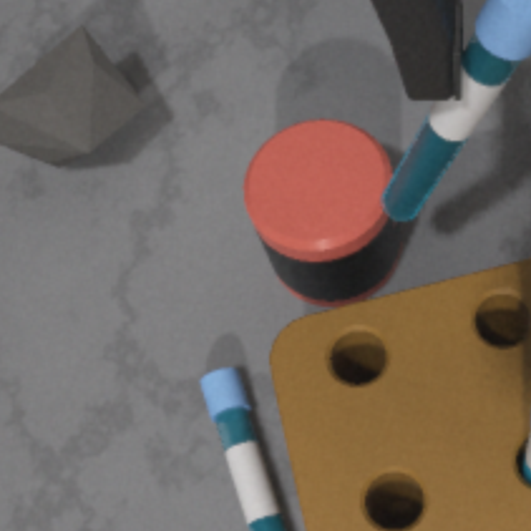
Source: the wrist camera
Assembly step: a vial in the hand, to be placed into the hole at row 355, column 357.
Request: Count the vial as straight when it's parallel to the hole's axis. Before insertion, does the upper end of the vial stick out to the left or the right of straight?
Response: right
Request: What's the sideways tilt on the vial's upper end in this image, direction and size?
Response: Right, 17°
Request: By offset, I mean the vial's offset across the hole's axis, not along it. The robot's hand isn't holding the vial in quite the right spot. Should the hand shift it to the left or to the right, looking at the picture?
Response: It should shift it to the left.
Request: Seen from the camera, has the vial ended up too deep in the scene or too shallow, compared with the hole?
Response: Too deep
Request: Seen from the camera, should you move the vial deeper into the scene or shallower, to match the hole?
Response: Shallower
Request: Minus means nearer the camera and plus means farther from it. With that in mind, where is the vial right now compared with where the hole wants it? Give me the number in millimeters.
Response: +33.2 mm
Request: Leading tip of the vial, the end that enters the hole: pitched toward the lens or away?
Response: Away
